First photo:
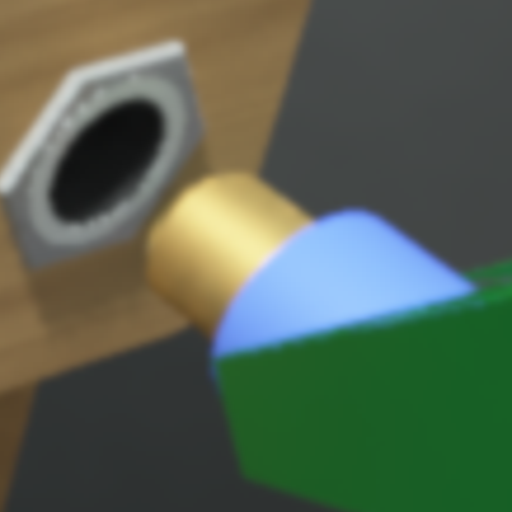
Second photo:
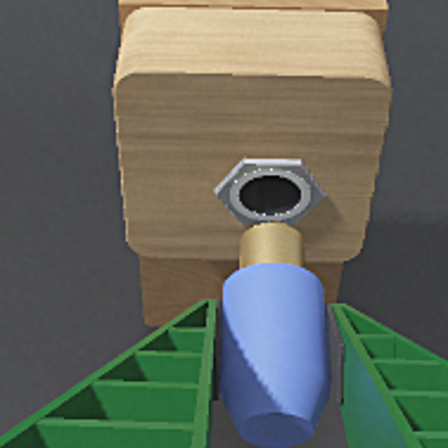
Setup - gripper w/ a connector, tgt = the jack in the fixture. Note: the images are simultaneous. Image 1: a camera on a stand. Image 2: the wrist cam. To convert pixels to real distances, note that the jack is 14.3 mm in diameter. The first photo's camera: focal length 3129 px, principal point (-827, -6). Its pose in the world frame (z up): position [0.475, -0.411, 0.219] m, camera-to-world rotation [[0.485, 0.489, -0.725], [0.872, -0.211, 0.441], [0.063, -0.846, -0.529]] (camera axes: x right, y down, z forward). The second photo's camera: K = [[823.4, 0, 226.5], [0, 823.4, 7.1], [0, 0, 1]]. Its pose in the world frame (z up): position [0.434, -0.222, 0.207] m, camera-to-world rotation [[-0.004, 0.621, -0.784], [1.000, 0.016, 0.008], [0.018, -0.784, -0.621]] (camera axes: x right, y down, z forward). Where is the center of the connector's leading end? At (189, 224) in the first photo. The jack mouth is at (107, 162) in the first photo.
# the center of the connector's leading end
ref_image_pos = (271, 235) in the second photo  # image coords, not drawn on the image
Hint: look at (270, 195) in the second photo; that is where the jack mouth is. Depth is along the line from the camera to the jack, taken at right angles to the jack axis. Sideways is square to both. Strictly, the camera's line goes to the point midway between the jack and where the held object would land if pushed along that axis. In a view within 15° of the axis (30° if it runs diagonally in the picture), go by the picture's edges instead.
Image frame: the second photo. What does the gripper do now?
It's lined up and straight, so guide it straight in.
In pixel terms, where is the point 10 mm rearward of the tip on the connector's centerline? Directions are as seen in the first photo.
(270, 286)
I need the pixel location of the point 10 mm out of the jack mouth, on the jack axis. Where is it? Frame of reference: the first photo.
(183, 220)
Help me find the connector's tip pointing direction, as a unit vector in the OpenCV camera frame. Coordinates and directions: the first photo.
[-0.47, -0.49, 0.73]
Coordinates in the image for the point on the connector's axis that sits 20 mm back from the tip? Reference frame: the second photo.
(273, 319)
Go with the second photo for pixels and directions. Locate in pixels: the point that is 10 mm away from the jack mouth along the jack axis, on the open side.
(271, 232)
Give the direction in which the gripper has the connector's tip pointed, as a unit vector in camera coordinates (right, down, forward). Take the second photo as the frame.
[0.03, -0.62, 0.78]
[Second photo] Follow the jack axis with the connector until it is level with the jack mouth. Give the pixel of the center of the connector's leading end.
(270, 195)
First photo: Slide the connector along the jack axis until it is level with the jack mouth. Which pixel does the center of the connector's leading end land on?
(108, 161)
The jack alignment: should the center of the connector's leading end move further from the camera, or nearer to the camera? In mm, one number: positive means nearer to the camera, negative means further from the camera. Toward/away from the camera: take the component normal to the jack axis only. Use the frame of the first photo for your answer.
0
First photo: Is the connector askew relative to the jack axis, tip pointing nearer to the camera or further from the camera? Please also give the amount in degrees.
0°
